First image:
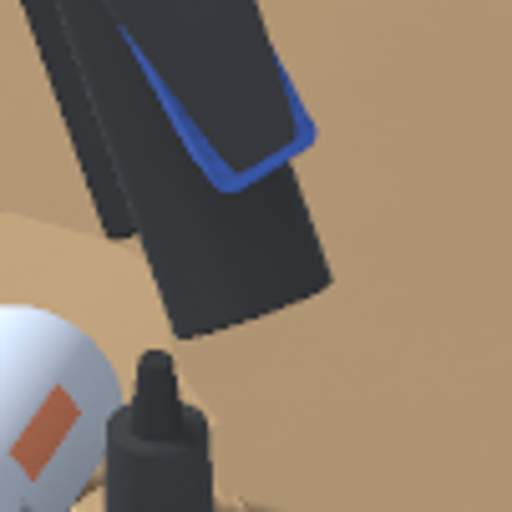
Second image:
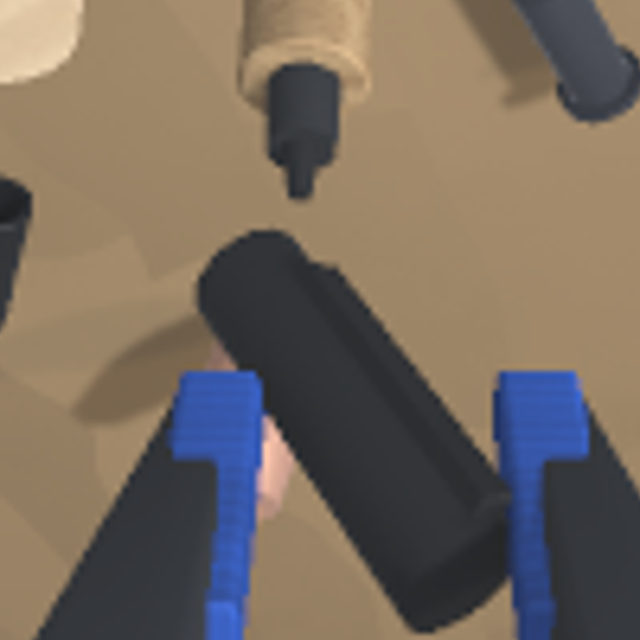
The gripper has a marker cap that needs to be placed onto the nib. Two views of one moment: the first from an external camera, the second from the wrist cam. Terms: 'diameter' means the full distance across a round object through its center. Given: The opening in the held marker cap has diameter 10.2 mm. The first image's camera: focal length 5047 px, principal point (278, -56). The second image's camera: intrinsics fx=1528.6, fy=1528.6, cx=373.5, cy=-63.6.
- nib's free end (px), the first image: (155, 359)
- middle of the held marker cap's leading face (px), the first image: (255, 311)
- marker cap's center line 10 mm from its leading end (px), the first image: (211, 190)
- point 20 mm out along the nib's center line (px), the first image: (150, 139)
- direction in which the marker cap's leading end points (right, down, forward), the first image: [0.34, 0.94, 0.02]
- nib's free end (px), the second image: (299, 195)
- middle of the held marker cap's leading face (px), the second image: (246, 274)
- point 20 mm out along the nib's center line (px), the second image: (292, 355)
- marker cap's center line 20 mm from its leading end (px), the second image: (335, 400)
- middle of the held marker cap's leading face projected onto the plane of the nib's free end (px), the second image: (250, 227)
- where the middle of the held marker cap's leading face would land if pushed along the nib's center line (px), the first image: (256, 379)
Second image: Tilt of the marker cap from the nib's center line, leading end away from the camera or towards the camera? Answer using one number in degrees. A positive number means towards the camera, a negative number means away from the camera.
-13
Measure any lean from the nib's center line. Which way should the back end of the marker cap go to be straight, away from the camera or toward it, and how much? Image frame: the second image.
Away from the camera, 13 degrees.
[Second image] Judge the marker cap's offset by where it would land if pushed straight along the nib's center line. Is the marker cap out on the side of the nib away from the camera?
Yes
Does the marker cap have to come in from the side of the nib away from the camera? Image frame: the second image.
Yes
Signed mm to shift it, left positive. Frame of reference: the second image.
-5.4 mm
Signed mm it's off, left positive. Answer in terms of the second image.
5.4 mm
